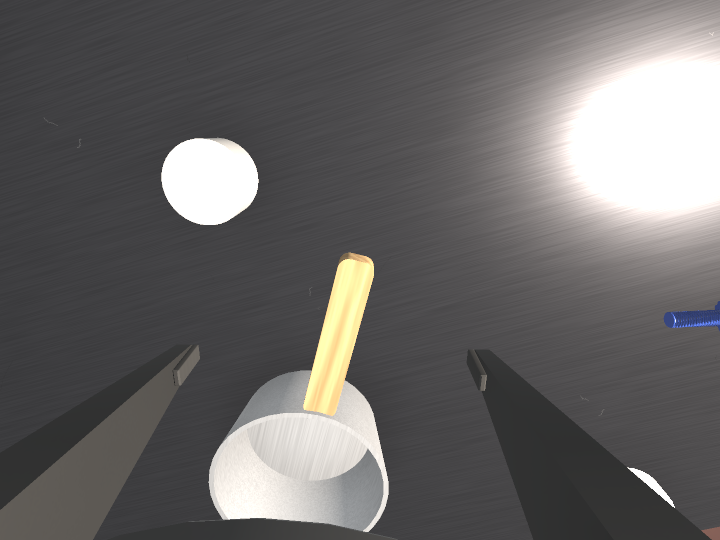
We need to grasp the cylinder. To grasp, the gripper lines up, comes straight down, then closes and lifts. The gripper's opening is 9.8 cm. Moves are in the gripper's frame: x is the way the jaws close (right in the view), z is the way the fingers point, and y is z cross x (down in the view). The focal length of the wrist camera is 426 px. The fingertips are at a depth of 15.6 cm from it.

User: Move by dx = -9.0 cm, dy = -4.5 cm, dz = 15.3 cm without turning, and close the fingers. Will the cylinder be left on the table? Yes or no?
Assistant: No

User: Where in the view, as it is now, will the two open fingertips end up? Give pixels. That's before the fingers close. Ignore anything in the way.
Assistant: (143, 178) and (288, 180)

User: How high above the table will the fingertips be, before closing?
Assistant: 0.8 cm

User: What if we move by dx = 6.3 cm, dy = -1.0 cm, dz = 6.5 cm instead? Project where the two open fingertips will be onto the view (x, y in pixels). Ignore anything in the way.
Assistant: (370, 271) and (564, 274)

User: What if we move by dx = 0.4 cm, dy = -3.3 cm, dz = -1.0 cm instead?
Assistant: (189, 276) and (494, 281)

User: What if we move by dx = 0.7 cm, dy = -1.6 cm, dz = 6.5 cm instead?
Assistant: (256, 258) and (453, 262)
